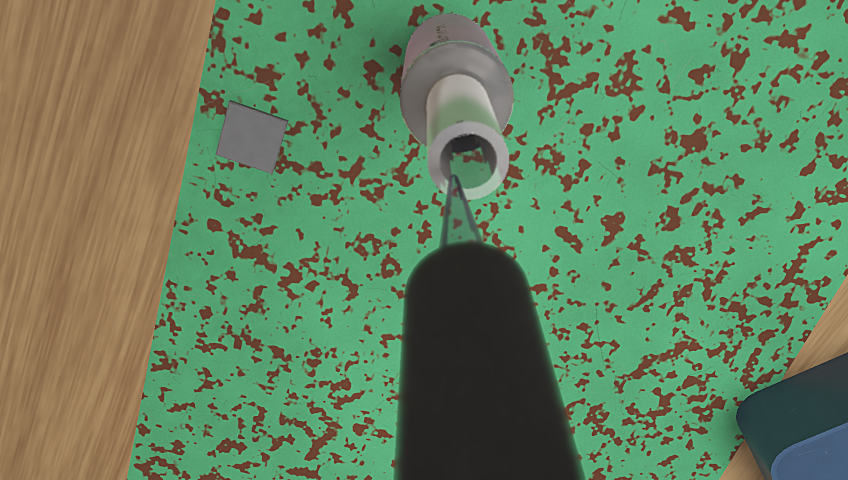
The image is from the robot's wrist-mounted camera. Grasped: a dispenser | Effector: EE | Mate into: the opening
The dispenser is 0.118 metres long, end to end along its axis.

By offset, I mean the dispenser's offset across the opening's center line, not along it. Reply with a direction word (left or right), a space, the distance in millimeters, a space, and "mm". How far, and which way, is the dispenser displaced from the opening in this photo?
left 4 mm
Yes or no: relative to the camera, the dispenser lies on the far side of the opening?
Yes
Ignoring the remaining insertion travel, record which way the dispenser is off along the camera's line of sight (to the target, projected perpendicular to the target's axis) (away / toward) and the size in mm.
Away, 2 mm
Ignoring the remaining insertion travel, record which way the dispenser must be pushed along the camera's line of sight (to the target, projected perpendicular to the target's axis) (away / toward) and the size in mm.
Toward, 2 mm
